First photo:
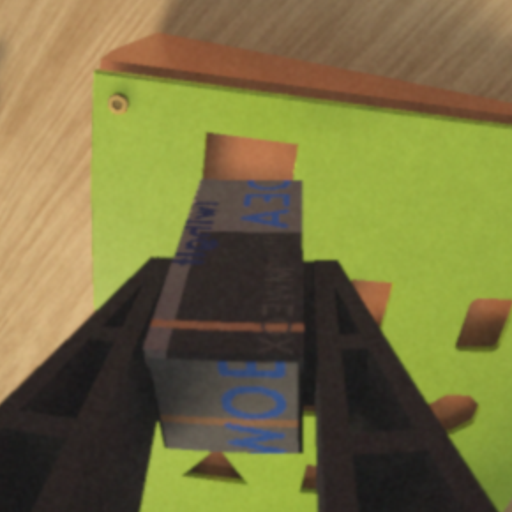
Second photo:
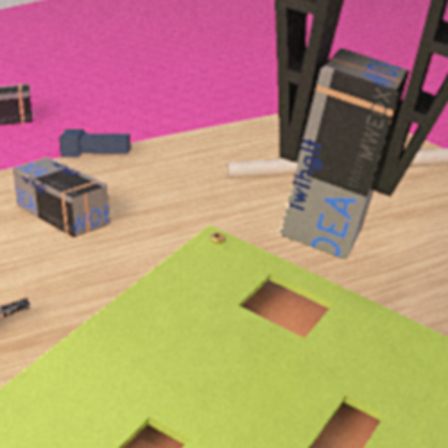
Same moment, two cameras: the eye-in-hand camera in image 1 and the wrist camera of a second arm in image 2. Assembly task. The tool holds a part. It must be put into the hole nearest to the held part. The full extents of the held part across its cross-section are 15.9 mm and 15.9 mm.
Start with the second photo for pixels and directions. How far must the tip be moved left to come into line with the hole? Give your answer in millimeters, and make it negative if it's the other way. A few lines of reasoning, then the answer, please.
Tip at (321, 233), hole at (286, 304)
Gap along the axis ≈ 20.2 mm
Pushed straight in, it lands at (299, 303)
Its miss has a component of 12.1 px right
Scale that way ≈ 4.21 px/mm
Offset = 12.1 / 4.21 = 2.9 mm
Answer: 2.9
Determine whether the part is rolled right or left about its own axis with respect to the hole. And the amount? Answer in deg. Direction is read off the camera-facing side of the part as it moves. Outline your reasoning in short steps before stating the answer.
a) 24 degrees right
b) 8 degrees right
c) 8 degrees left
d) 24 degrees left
Across its tip, its midline runs from (291, 222) to (351, 244)
Matched to the hole, that would run from (292, 220) to (350, 246)
So it's rolled about 8° right
Answer: b
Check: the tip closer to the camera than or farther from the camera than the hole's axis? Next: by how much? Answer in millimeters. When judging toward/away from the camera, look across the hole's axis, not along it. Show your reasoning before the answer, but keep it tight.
The second photo: tip at (321, 233), hole at (286, 304)
The first photo: tip at (253, 222), hole at (247, 179)
Let g be the gap along the axis, d the offset away from the second photo's camera, and s the offset to the right in the second photo
s ≈ 2.9 mm
In the second photo it looks 17.6 mm out along the axis: 0.82 g + 0.57 d = 17.6
In the first photo it looks 6.6 mm out along the axis: 0.44 g - 0.85 d - 0.28 s = 6.6
Solving: g = 20.2 mm, d = 1.8 mm
Answer: farther, 1.8 mm
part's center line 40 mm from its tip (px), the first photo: (227, 406)
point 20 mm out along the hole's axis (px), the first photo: (237, 232)
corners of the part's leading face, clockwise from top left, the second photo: (299, 208), (358, 230), (344, 259), (281, 236)
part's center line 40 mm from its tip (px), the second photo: (367, 70)
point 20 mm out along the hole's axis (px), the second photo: (307, 233)
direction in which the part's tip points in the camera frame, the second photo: [-0.12, 0.80, 0.58]
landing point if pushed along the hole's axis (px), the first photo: (260, 170)
